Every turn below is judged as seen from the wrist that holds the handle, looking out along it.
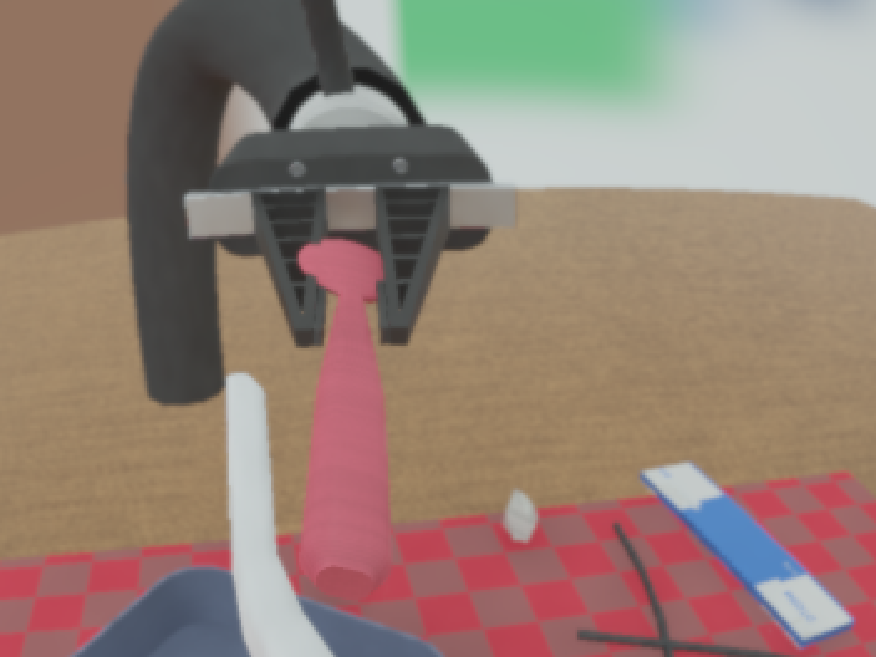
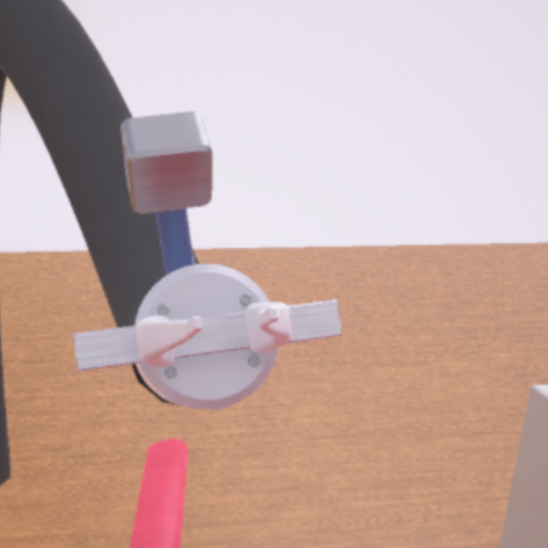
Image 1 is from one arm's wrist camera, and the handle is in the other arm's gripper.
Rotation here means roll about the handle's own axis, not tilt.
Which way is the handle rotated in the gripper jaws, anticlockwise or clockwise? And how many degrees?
anticlockwise, 17°

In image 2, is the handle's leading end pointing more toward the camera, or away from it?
away

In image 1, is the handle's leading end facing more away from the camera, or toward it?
toward
